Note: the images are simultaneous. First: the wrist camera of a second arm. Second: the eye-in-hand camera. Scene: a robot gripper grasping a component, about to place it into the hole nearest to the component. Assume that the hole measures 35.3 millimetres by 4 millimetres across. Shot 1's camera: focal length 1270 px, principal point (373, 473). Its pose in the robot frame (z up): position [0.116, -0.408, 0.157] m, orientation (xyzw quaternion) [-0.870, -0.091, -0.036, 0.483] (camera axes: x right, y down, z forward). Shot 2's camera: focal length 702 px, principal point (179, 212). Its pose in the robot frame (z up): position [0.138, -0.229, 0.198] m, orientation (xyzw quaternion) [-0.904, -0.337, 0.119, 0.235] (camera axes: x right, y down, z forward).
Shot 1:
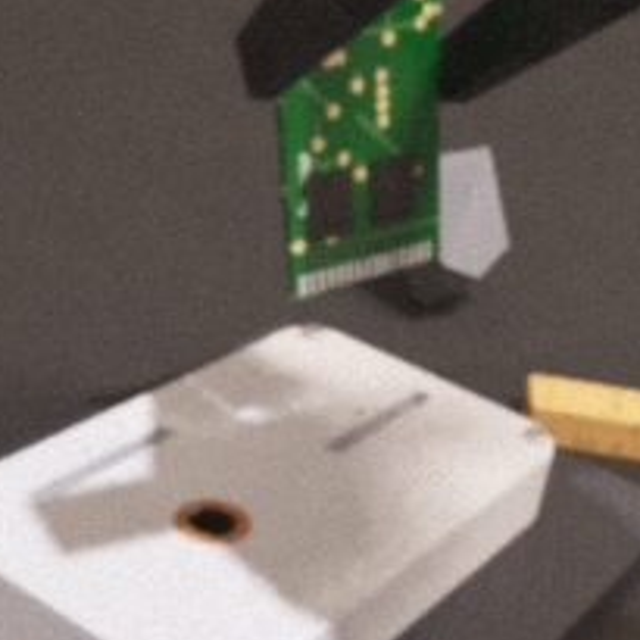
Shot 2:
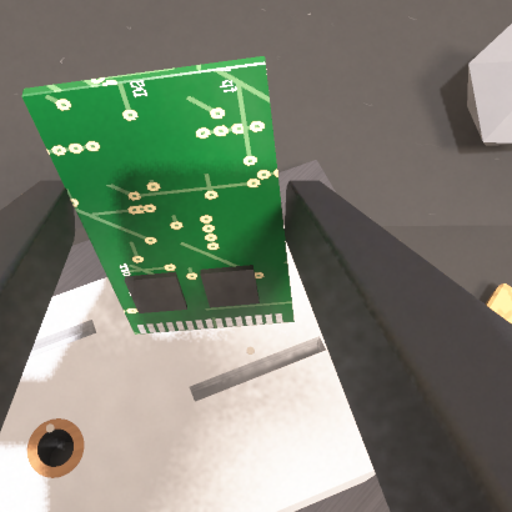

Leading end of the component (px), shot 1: (367, 277)
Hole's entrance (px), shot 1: (380, 420)
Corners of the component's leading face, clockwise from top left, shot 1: (290, 297), (435, 255), (440, 258), (294, 300)
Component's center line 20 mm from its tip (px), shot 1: (363, 171)
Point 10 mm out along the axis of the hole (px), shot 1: (387, 378)
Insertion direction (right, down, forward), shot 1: [-0.15, 0.83, 0.53]
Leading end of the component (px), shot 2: (213, 325)
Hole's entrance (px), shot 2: (258, 368)
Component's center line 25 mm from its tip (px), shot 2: (193, 255)
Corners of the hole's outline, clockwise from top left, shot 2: (188, 386), (319, 335), (326, 350), (194, 401)
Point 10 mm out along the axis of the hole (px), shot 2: (260, 354)
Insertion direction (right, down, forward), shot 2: [0.06, 0.51, 0.86]
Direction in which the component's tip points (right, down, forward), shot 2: [0.18, 0.62, 0.77]
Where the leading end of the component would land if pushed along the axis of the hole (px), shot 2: (215, 376)
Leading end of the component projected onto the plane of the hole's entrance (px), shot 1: (342, 434)

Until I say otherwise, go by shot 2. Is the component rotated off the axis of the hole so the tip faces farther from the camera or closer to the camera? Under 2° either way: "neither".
Closer

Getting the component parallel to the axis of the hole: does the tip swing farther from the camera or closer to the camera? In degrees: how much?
8° farther

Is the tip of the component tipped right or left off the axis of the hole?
Right

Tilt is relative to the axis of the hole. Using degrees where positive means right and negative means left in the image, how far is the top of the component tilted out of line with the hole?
-8°

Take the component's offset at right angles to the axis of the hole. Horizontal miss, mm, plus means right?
-10 mm

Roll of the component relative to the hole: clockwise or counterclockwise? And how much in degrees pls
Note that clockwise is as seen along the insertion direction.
20° clockwise

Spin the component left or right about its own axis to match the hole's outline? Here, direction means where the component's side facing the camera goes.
Right

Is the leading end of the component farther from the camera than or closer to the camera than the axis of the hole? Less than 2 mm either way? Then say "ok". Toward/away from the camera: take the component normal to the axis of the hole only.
Closer

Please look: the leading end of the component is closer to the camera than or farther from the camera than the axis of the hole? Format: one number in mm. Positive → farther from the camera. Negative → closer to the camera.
-3

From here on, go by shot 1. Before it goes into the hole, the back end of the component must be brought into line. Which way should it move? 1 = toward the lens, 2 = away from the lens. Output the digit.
1
